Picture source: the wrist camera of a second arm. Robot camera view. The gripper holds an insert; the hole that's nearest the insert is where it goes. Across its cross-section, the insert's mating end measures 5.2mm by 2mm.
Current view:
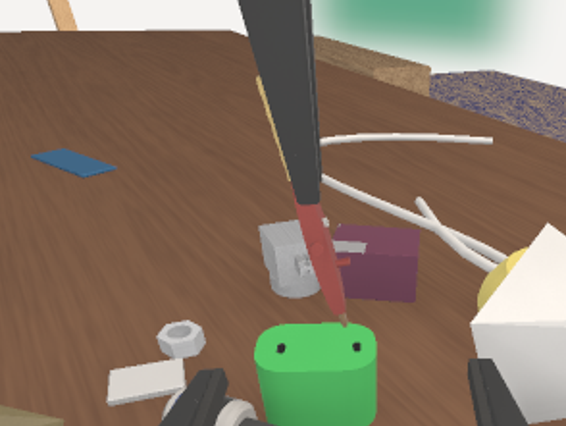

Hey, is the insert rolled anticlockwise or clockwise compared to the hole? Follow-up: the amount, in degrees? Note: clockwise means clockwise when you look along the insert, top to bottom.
Hard to tell from this view: somewhere between 24° clockwise and 28° anticlockwise. A closer look or another angle would help.

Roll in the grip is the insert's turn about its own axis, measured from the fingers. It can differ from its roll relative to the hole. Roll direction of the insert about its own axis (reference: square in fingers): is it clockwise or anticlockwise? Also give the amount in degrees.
Can't tell exactly from this view: probably between 14° clockwise and 38° anticlockwise. A closer look or another angle would help.

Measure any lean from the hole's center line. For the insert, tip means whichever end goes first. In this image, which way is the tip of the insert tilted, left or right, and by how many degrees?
Right, 13 degrees

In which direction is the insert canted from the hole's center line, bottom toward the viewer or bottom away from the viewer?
toward

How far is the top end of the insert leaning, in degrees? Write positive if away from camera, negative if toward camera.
+5°

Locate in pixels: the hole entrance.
(356, 346)

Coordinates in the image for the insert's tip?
(345, 324)

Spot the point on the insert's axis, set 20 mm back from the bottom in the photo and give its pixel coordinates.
(328, 270)

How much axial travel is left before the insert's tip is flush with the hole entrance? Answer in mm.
10.0 mm

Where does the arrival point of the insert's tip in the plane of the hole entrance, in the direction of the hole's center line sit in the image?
(346, 347)
